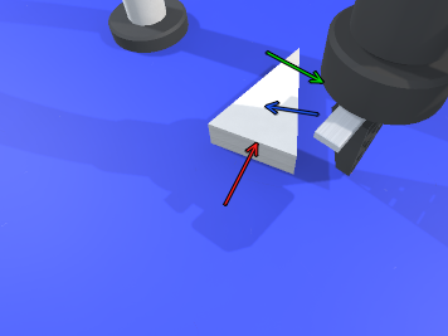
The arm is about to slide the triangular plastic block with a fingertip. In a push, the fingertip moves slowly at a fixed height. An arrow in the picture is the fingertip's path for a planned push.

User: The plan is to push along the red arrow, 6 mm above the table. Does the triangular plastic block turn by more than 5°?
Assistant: No.
